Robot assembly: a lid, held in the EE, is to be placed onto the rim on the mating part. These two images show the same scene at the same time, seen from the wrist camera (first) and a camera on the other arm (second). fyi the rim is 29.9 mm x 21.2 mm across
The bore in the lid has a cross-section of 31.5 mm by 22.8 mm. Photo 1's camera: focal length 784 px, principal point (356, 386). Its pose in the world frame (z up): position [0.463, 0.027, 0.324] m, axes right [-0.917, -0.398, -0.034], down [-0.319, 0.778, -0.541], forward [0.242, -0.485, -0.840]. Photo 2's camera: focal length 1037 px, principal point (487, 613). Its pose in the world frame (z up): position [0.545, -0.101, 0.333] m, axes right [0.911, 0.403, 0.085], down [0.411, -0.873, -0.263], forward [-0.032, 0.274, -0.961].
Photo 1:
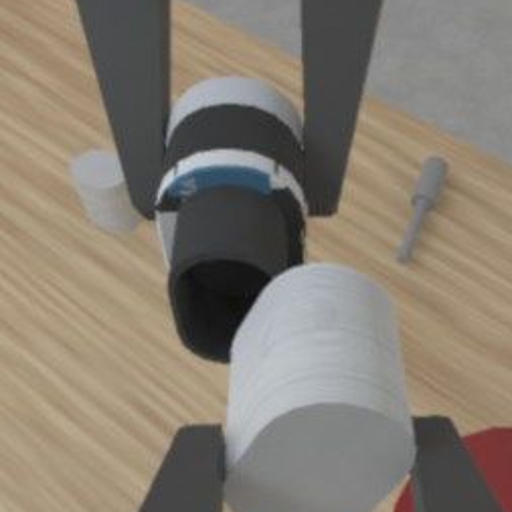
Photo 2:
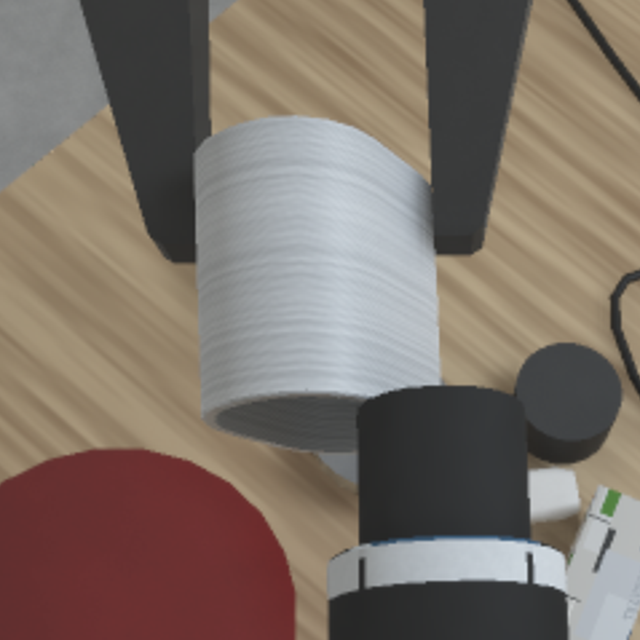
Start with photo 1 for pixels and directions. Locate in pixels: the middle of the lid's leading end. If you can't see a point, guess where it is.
(312, 335)
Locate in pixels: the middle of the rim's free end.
(229, 312)
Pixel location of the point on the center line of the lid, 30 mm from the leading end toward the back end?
(316, 457)
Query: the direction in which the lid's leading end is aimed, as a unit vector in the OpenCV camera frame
[-0.06, -0.71, 0.70]
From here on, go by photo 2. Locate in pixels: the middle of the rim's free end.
(441, 428)
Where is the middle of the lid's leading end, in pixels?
(327, 427)
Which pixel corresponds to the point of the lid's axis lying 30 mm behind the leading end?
(319, 211)
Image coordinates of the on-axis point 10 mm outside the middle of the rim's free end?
(439, 355)
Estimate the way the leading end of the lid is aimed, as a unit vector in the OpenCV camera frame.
[0.05, 1.00, -0.06]
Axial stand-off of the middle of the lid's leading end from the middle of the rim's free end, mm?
2.1 mm
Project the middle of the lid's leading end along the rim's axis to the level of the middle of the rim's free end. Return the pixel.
(327, 442)
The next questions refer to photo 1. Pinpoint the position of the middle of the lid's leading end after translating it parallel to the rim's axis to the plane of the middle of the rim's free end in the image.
(312, 327)
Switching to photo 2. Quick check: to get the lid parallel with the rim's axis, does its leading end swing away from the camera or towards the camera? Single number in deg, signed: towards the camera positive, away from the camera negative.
5
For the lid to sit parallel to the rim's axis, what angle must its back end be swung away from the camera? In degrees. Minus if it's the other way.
5
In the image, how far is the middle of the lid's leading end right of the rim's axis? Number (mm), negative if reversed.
-15.1
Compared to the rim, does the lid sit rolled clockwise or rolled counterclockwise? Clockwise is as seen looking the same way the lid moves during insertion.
Clockwise
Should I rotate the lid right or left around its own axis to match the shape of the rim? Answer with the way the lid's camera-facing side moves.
Right
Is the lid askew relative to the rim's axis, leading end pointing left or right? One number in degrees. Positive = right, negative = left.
1
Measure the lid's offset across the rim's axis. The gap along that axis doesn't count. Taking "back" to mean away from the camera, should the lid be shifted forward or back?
forward
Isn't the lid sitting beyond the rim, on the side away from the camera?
Yes
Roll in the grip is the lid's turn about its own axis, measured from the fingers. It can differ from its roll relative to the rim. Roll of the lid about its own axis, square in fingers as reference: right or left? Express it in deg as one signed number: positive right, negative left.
-30
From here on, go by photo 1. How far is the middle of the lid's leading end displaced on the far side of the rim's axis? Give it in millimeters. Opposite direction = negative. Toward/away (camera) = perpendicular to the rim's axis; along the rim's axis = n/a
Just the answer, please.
3.4
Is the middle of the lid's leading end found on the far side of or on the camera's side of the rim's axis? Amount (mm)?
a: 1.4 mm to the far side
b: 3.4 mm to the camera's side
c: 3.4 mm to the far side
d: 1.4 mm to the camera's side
c
